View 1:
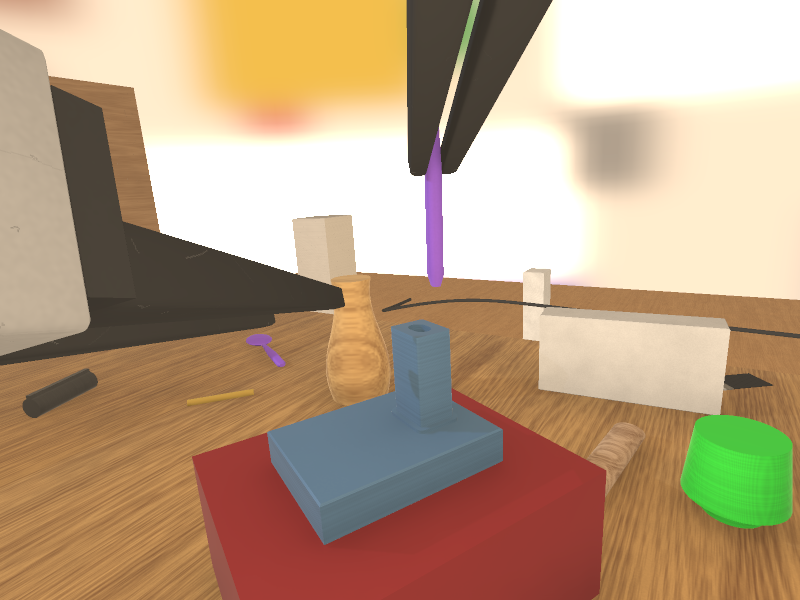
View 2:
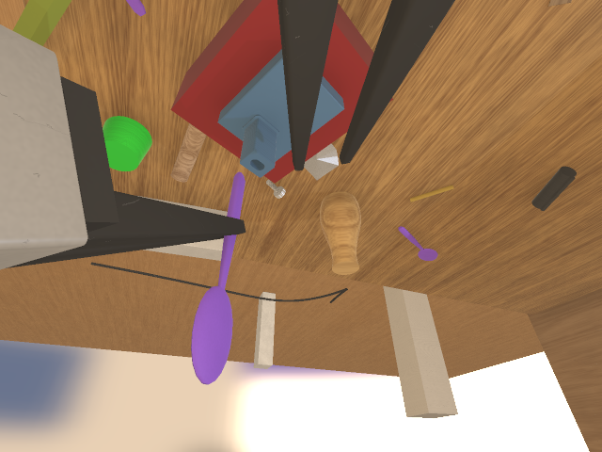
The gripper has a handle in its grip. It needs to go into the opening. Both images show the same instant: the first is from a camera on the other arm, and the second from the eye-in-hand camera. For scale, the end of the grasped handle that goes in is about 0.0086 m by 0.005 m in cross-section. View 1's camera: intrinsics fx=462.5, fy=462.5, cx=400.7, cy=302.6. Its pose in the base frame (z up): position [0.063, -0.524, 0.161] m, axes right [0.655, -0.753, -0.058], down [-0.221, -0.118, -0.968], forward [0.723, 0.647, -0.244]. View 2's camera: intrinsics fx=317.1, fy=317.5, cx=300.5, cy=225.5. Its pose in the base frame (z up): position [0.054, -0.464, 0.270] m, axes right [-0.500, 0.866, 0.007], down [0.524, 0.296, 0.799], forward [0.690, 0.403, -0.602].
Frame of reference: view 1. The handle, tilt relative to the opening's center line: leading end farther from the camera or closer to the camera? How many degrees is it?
Closer, 0.6°

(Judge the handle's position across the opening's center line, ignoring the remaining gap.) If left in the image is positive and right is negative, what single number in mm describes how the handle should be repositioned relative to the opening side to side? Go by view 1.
+7 mm

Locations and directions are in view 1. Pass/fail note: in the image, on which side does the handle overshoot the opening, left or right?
Right

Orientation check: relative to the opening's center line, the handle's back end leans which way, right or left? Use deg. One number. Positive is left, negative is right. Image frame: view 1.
-1.0

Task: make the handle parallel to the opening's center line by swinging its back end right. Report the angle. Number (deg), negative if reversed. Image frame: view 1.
-1.0

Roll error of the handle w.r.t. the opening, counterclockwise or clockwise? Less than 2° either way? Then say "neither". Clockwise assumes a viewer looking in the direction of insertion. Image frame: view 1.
Clockwise

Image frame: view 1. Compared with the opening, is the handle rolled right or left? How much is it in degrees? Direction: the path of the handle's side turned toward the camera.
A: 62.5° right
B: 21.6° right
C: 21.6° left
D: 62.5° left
C

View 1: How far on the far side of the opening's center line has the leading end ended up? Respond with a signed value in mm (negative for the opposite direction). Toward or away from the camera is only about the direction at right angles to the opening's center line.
-10

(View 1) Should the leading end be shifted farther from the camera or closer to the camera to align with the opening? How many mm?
Farther, 10 mm
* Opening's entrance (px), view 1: (419, 328)
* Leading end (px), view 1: (435, 285)
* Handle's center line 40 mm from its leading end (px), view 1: (432, 168)
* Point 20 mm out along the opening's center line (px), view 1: (417, 277)
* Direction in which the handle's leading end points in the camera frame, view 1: [0.04, 0.97, 0.23]
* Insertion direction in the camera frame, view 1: [0.06, 0.97, 0.24]
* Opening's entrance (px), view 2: (257, 164)
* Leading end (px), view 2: (240, 174)
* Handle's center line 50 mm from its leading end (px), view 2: (229, 242)
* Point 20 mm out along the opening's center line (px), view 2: (254, 186)
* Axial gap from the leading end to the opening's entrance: 19 mm
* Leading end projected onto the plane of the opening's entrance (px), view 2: (243, 154)
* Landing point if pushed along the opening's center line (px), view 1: (437, 335)

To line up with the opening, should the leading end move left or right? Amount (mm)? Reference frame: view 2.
Right, 10 mm

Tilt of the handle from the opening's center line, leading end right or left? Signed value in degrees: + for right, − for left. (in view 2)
0.7
